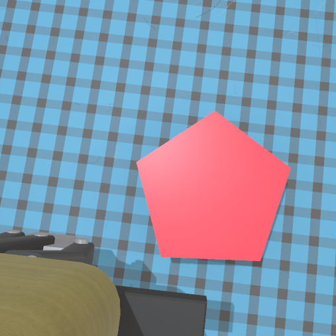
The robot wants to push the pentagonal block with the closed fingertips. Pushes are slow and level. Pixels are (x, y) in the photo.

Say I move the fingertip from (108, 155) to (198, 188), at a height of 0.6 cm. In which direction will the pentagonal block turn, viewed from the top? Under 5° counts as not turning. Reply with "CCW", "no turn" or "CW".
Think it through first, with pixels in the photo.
In the photo, it goes mostly right.
The center of mass is at (211, 191).
The push's line passes through the center of mass.
Pushing right, through the center of mass, slides it with almost no turn.
Answer: no turn
